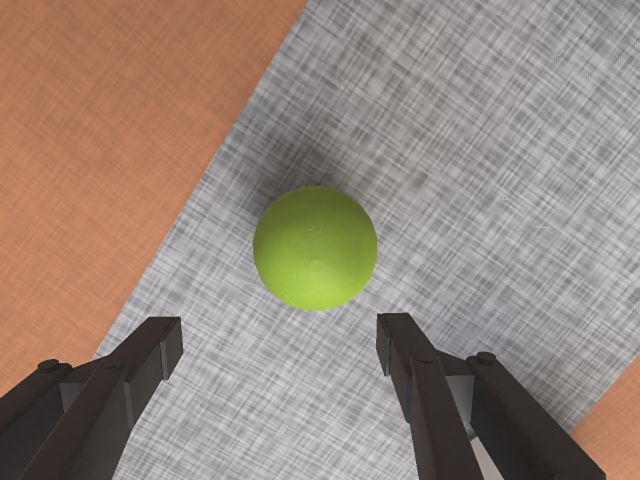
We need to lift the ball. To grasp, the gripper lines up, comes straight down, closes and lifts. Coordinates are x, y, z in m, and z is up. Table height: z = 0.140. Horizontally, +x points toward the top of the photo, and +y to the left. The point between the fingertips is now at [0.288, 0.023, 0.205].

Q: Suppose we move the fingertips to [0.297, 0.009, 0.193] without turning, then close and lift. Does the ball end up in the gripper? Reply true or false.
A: false

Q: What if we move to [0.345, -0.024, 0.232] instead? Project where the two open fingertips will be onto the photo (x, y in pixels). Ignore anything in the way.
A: [329, 158] and [589, 156]

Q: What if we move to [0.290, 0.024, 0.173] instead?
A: [200, 293] and [360, 290]

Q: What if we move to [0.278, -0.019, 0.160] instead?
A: [309, 307] and [455, 305]
